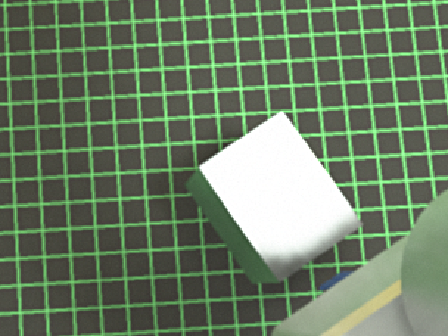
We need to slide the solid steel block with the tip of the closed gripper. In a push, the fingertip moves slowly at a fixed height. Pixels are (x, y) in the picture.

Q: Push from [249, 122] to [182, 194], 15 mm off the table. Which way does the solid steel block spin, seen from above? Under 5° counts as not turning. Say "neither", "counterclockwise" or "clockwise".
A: counterclockwise
